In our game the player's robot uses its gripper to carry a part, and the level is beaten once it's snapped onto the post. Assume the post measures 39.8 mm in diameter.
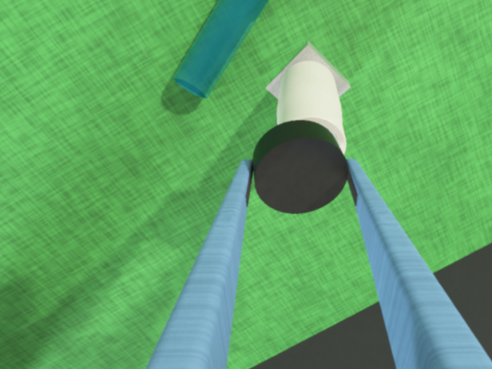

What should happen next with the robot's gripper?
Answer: Tilt the part's tail end 10 degrees left, pivoting on its leading end. Move the part 7.9 mm right and 6.2 mm to the far side. Then slide it straight on.
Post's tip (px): (310, 147)
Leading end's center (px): (296, 157)
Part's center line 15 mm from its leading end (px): (301, 176)
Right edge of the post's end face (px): (344, 146)
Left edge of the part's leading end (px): (252, 162)
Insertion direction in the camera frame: [0.04, -0.50, 0.86]
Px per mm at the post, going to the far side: 1.5
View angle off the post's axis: 33 degrees
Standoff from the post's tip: 18.9 mm
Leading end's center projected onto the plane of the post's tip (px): (296, 138)
